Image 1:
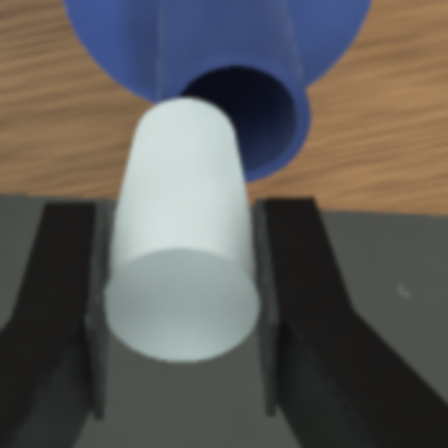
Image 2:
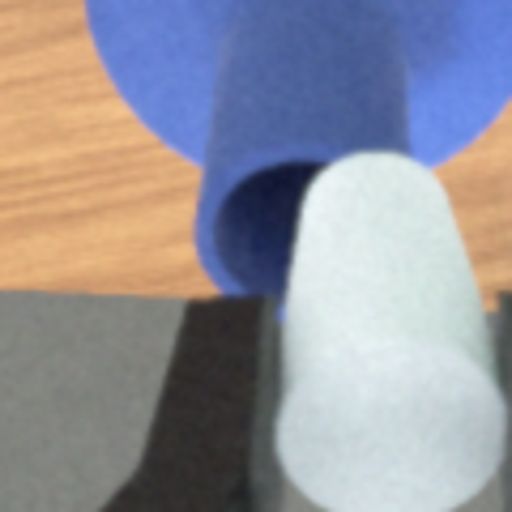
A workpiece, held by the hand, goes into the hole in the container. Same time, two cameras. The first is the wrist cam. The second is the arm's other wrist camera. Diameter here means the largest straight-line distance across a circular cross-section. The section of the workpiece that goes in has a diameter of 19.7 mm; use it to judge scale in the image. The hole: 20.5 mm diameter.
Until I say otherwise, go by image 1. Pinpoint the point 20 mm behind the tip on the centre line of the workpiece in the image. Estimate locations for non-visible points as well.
(182, 219)

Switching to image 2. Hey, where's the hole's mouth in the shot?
(304, 236)

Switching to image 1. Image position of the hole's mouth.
(234, 121)

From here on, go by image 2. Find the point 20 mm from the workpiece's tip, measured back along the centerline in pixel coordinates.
(384, 320)

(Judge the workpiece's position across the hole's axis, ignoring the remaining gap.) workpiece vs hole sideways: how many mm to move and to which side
8 mm, left

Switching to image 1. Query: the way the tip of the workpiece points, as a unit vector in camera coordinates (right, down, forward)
[0.02, -0.55, 0.84]

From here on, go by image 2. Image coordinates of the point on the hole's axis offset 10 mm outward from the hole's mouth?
(301, 291)

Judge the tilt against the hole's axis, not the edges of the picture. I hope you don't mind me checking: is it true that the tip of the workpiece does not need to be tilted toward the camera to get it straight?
No

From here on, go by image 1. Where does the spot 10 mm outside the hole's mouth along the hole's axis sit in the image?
(238, 154)

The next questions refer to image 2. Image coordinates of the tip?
(376, 216)

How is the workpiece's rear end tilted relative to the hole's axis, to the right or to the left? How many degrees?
2° right

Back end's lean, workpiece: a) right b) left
a

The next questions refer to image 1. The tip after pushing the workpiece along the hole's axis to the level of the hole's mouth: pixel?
(184, 138)

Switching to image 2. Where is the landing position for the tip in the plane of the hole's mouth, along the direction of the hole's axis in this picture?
(376, 212)

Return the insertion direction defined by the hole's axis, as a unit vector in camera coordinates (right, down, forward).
[-0.01, -0.52, 0.85]

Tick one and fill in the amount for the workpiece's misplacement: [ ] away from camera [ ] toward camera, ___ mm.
Toward camera, 3 mm

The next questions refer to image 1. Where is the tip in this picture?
(184, 140)

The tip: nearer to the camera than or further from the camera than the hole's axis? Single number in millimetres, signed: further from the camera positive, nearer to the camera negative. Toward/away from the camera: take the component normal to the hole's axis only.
3

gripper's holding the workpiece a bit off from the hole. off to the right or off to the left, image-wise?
to the left

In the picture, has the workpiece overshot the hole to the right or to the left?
It has overshot to the left.
